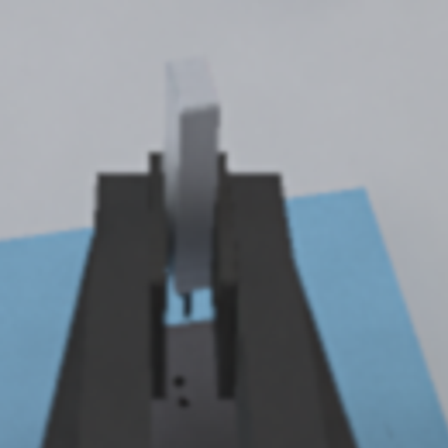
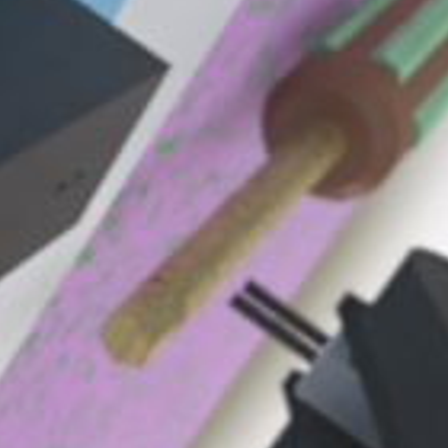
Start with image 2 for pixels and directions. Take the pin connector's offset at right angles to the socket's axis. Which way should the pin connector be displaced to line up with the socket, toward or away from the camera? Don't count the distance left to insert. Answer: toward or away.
toward
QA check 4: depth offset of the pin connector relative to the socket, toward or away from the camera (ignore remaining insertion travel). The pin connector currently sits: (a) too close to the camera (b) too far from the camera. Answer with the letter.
b
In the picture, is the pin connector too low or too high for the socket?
It's too high in the picture.
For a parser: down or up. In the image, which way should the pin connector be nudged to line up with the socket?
down
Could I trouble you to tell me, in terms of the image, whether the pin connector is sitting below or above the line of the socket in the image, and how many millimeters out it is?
Above, 1 mm
